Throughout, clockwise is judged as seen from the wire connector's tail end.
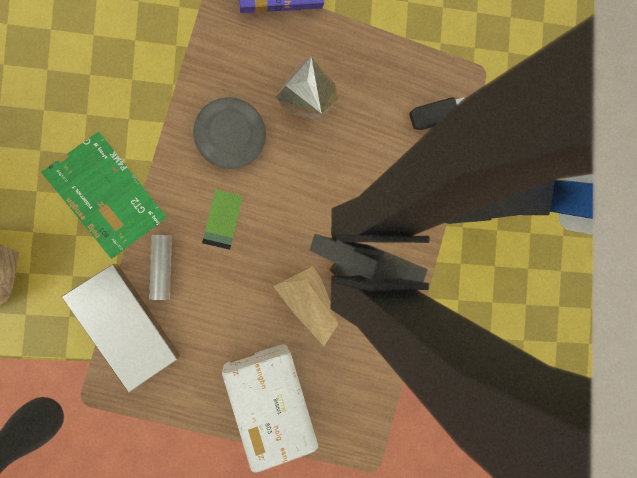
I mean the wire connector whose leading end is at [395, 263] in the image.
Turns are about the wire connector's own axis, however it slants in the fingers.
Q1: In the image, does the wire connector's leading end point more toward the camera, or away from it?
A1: away

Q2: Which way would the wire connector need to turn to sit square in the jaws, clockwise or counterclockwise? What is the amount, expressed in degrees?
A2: 17 deg counterclockwise

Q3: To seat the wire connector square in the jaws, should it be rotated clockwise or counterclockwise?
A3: counterclockwise
